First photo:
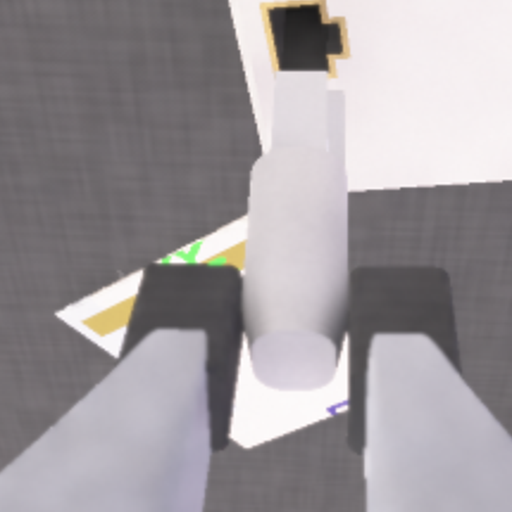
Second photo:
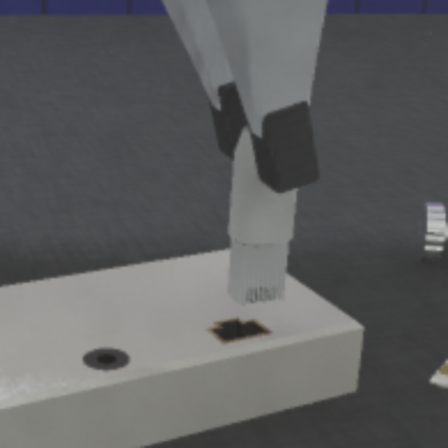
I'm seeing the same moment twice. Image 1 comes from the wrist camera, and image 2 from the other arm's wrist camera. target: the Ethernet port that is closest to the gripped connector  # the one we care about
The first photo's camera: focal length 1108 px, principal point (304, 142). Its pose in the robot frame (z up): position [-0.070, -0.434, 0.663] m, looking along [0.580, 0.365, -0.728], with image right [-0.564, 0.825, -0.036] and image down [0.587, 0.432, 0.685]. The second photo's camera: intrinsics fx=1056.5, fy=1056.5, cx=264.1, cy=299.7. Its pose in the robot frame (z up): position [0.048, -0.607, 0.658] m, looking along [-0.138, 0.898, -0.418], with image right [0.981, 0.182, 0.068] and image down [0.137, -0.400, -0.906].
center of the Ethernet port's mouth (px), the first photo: (299, 41)
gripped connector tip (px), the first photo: (302, 102)
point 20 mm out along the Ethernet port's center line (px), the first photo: (292, 143)
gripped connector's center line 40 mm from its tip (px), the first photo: (294, 358)
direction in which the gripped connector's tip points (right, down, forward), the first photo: [0.02, -0.70, 0.71]
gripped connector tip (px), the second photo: (255, 297)
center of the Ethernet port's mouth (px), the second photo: (239, 331)
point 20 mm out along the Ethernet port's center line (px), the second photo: (244, 253)
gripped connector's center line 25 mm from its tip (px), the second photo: (263, 196)
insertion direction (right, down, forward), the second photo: [-0.07, 0.91, 0.42]
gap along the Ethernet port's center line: 8.1 mm
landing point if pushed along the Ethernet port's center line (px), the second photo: (253, 327)
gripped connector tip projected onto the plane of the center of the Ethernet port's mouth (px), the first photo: (304, 63)
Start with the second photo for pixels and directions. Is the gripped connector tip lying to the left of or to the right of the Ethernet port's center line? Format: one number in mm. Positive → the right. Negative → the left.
3.2
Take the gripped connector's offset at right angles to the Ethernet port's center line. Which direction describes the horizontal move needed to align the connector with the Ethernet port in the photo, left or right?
Left
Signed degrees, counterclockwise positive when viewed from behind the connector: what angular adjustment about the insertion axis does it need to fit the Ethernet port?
+7
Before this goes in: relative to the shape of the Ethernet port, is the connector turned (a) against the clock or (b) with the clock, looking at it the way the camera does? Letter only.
b
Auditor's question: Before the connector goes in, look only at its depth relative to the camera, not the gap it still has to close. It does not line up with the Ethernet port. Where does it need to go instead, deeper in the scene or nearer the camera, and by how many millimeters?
Nearer the camera, 2.2 mm
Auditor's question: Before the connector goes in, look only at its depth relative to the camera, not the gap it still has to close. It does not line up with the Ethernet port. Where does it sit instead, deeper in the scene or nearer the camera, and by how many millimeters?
Deeper in the scene, 2.2 mm
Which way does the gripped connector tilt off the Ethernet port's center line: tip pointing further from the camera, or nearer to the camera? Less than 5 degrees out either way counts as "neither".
neither
